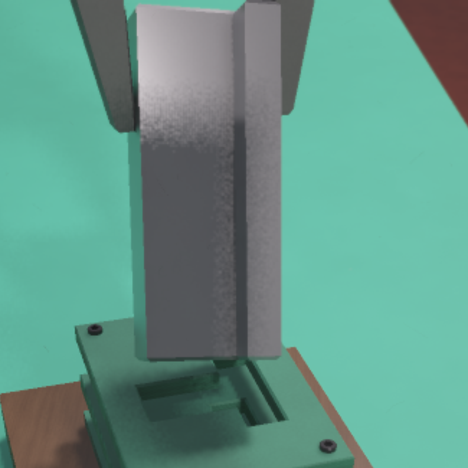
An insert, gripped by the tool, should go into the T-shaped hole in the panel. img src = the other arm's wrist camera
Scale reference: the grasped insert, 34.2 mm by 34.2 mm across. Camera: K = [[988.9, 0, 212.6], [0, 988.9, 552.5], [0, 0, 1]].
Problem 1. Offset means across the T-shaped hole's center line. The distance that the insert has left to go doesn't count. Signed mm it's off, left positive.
1 mm
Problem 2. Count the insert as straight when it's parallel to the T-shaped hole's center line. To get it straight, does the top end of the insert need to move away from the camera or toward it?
Toward
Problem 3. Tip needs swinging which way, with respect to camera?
Away from the camera.
